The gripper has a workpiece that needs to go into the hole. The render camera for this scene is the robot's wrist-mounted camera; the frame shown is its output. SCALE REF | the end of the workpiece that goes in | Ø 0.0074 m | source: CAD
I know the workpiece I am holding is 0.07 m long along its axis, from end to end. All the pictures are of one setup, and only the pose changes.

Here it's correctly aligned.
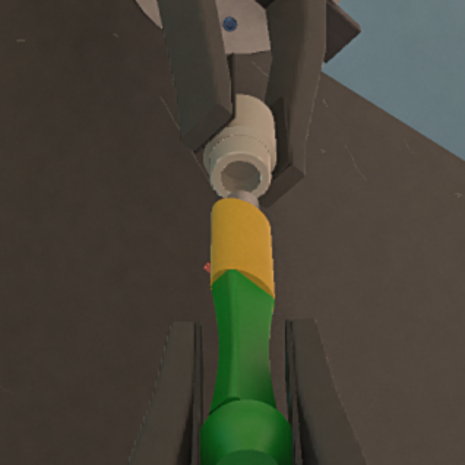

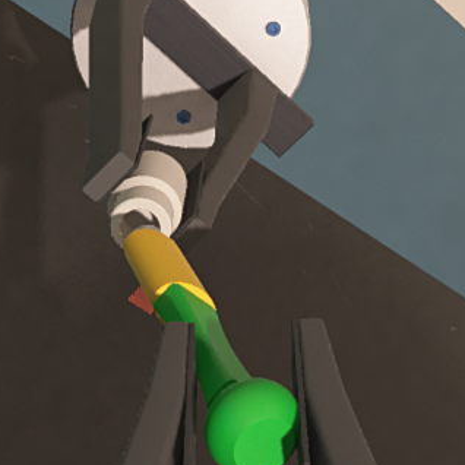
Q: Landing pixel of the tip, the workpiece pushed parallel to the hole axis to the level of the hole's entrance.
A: (148, 228)
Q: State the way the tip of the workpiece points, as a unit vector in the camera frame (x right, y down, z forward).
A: [-0.35, -0.33, 0.88]
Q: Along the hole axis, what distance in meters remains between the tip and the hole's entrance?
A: 0.0058 m
